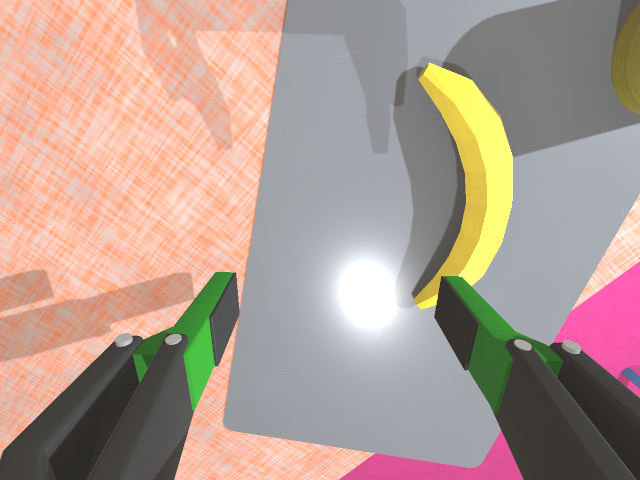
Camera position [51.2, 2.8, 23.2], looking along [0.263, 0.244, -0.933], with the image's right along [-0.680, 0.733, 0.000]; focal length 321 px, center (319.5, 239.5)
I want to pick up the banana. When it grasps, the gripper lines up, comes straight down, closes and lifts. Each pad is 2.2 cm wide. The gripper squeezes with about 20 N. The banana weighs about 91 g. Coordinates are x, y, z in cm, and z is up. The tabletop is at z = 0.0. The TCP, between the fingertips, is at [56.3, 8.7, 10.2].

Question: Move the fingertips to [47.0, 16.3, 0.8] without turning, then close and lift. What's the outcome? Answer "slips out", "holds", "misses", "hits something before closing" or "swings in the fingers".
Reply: holds
